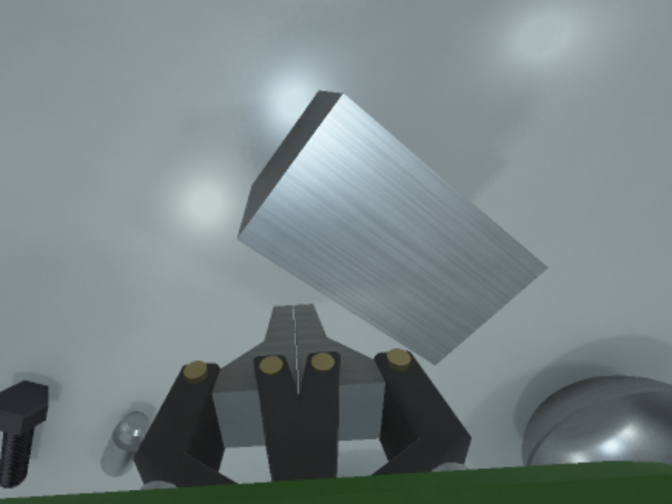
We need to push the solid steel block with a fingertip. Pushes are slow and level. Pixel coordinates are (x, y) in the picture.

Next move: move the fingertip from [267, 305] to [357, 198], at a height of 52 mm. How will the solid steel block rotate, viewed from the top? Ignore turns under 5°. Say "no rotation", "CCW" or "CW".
CW
